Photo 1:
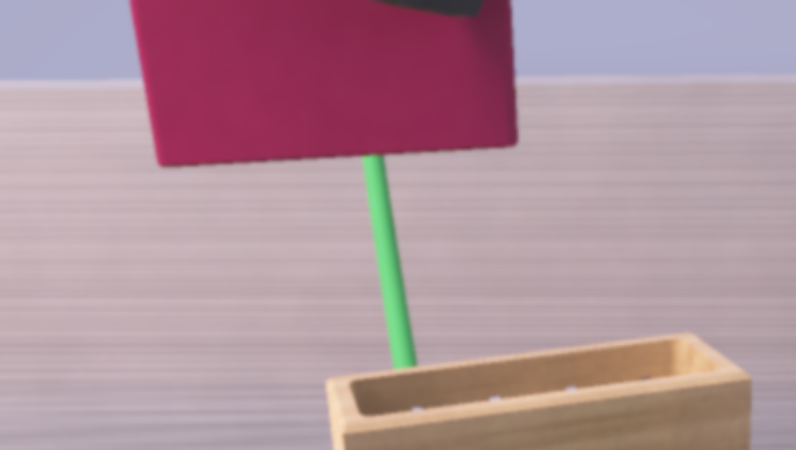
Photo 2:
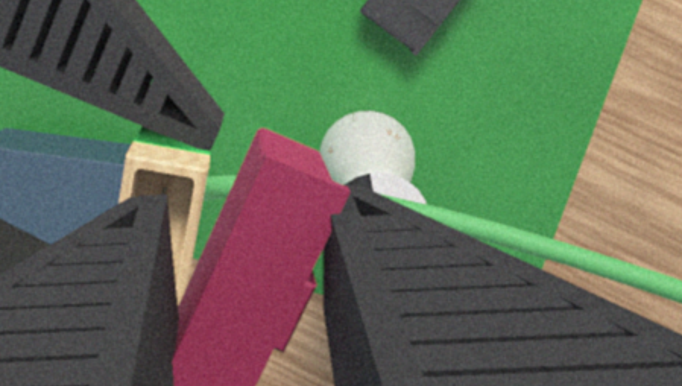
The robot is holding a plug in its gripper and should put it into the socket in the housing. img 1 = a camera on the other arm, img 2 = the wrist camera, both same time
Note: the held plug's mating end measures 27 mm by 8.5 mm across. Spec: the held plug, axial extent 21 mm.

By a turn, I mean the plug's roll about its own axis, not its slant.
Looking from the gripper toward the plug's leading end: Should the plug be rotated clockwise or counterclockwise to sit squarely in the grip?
Counterclockwise

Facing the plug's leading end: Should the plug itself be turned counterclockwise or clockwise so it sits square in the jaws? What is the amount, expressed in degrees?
Clockwise, 27°

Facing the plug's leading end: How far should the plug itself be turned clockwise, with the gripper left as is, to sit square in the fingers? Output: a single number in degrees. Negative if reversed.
+27

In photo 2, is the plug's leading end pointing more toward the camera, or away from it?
Away
